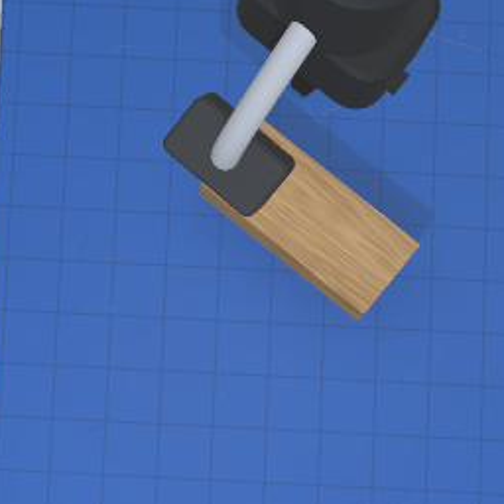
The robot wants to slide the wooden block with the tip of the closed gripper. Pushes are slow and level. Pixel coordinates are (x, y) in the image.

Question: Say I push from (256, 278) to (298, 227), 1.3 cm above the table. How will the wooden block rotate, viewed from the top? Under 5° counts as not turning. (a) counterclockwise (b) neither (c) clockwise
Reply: b
